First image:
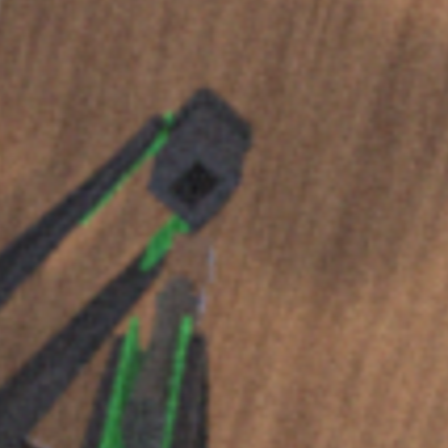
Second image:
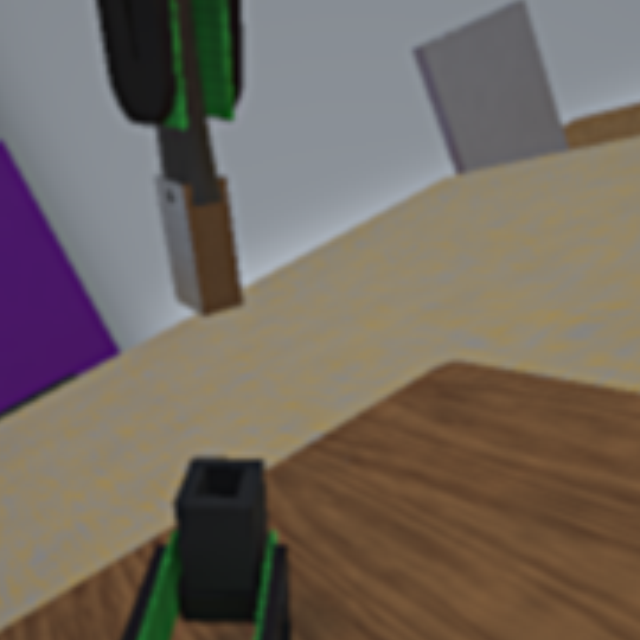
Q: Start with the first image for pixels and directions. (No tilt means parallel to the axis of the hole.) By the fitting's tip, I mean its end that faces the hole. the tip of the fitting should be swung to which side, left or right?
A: left

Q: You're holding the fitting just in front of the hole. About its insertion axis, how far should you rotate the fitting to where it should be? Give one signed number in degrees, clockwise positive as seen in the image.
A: +38°

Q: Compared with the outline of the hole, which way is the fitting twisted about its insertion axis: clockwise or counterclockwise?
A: It's twisted counterclockwise.

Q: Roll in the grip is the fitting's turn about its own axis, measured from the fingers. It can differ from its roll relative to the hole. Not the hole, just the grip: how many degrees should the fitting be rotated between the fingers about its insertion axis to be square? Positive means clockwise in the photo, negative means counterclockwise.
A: -9°

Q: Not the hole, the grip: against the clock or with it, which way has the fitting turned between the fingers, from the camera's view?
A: with

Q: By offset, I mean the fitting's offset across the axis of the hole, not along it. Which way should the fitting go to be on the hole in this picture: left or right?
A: left

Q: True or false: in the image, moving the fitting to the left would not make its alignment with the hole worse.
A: True

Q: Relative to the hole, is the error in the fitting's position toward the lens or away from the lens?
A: Toward the lens

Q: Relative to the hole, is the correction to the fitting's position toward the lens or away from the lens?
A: Away from the lens

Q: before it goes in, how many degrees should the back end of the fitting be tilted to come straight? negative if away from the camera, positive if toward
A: -2°
